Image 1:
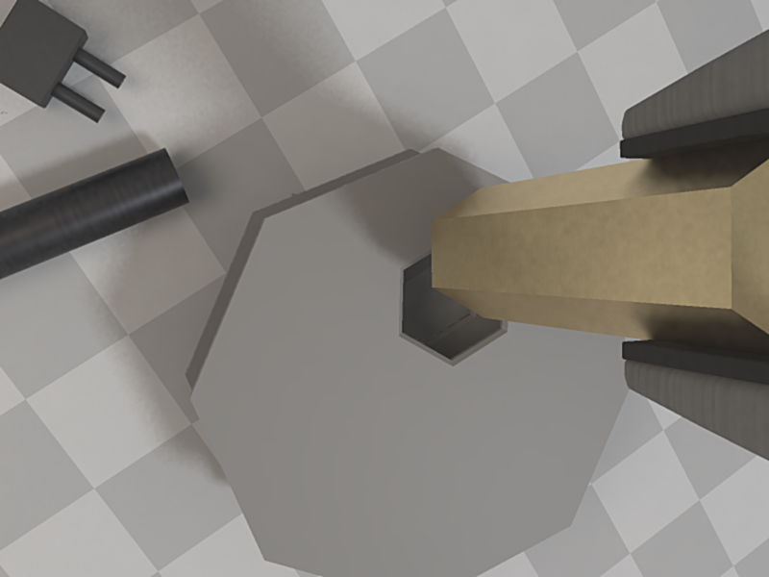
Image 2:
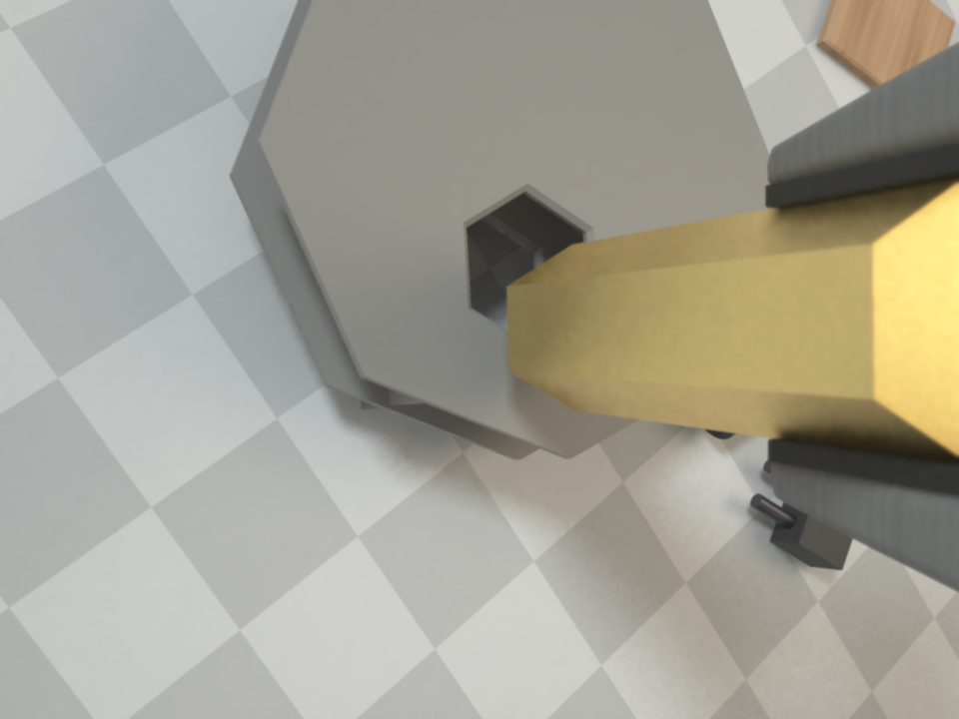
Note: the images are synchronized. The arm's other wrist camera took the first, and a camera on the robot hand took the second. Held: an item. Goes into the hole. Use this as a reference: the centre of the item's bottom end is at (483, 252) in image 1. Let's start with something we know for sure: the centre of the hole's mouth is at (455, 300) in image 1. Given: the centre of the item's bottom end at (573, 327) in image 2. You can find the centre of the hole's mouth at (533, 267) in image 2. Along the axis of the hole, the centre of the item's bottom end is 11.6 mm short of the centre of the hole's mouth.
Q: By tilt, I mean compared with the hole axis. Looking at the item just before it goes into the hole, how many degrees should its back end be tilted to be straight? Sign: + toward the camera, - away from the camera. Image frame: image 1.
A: +2°
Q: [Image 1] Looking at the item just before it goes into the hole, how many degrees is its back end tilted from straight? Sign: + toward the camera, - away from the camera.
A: -2°
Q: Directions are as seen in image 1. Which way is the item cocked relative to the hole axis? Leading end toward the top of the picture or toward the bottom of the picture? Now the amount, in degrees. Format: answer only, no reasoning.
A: 8° down
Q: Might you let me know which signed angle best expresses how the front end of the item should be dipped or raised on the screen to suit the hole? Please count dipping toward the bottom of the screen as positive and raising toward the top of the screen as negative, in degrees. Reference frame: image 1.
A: -8°
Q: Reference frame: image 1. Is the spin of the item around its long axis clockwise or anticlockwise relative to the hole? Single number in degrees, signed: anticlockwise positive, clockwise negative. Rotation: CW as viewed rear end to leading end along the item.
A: 0
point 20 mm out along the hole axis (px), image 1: (496, 319)
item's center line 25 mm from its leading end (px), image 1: (558, 251)
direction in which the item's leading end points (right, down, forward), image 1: [-0.36, -0.02, 0.93]
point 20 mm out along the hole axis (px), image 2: (603, 242)
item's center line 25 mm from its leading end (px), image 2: (665, 325)
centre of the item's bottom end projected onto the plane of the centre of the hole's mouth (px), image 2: (534, 337)
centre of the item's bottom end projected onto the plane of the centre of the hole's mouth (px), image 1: (460, 246)
